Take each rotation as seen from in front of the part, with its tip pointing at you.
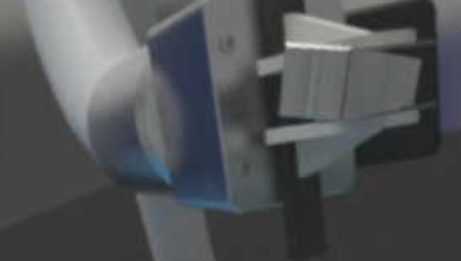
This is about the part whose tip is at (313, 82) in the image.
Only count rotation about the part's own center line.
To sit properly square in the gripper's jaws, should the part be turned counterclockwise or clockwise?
Counterclockwise
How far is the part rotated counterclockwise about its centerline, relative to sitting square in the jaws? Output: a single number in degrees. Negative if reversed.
-13.2
